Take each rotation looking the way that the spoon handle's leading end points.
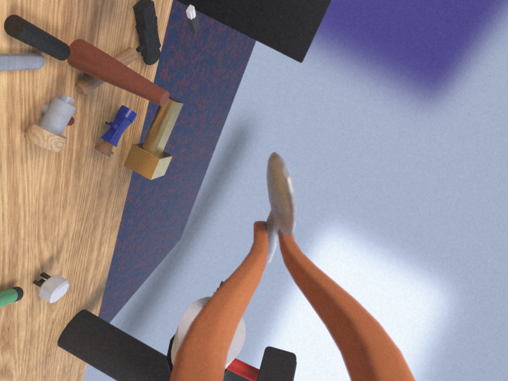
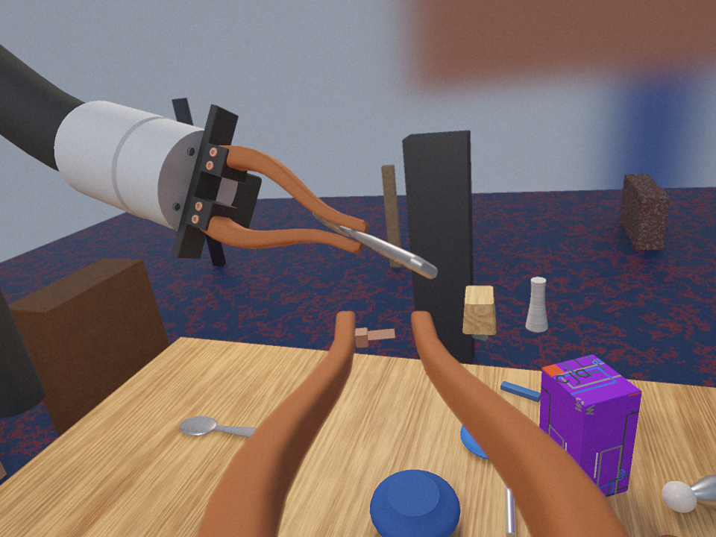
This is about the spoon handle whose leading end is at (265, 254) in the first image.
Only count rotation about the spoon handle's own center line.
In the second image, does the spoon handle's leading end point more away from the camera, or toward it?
Toward

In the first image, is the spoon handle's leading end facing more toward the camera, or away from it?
Away

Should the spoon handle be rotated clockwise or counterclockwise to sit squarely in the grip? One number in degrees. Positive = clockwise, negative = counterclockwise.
14
